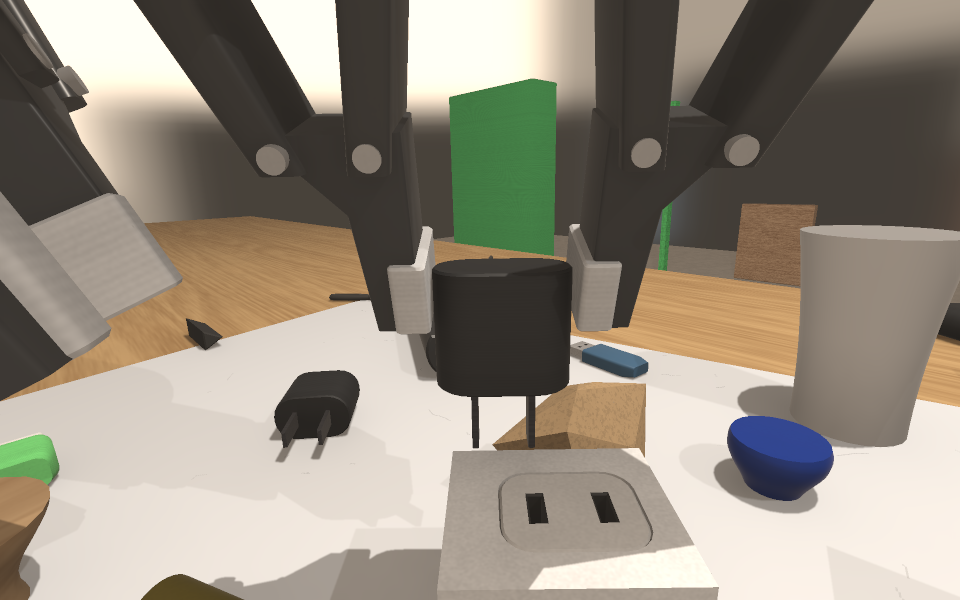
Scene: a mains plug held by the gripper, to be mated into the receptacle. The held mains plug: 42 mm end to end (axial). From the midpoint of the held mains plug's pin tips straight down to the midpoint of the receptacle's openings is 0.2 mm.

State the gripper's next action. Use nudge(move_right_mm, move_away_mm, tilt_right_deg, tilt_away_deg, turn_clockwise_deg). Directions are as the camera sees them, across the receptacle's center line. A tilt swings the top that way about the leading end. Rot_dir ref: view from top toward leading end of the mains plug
nudge(14.0, -21.2, 0, 0, 0)
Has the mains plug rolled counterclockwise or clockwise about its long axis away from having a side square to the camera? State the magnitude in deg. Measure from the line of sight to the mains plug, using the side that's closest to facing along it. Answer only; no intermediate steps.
counterclockwise, 2°
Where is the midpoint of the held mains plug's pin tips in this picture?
[503, 441]
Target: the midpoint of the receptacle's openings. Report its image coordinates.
[570, 507]
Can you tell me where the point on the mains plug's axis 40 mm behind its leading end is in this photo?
[501, 274]
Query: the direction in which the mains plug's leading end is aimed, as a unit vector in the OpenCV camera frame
[0.02, 0.97, 0.25]
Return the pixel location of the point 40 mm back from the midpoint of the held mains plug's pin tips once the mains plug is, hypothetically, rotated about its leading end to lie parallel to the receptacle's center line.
[501, 274]
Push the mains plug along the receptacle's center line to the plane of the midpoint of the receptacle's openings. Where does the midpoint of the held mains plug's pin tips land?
[503, 442]
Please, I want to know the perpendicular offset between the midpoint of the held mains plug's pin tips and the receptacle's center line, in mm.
25.4 mm
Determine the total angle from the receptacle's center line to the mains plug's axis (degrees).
0°
